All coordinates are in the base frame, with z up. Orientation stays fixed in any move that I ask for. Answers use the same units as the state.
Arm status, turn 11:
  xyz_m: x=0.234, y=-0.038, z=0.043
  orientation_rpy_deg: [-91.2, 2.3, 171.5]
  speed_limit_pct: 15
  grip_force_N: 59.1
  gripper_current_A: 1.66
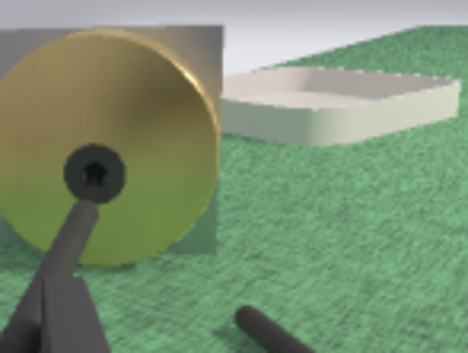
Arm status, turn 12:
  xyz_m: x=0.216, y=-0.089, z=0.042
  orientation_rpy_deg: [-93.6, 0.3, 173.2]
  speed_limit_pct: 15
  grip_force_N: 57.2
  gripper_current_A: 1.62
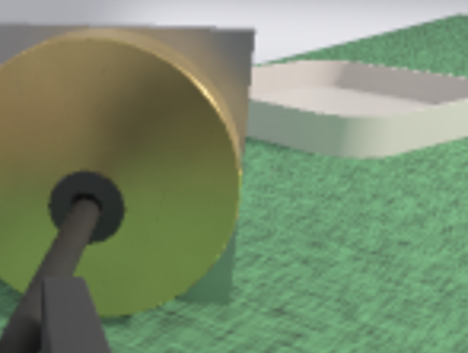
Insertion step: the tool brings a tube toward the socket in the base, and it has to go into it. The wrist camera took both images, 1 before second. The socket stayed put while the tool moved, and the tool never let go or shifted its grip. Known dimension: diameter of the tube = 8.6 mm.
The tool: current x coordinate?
0.216 m
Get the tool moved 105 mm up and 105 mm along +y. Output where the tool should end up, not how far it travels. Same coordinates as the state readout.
x=0.216, y=0.016, z=0.147
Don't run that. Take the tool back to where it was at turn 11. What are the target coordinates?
x=0.234, y=-0.038, z=0.043
